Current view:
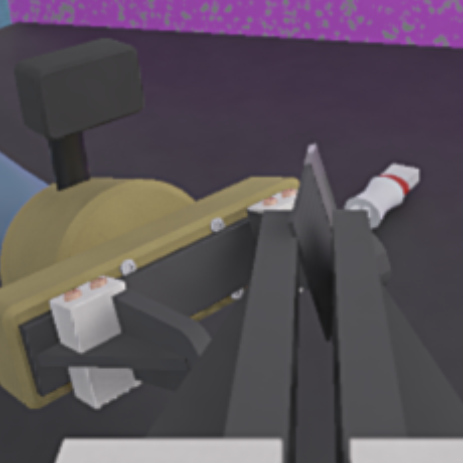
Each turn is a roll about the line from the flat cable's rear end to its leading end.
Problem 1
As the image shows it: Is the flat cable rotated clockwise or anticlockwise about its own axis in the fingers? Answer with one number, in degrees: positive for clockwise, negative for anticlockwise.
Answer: -18

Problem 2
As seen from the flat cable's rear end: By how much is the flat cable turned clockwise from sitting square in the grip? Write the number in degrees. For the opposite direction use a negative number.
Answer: -18

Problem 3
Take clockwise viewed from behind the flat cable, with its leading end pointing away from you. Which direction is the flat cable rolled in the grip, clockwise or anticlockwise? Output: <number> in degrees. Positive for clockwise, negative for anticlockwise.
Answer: -18
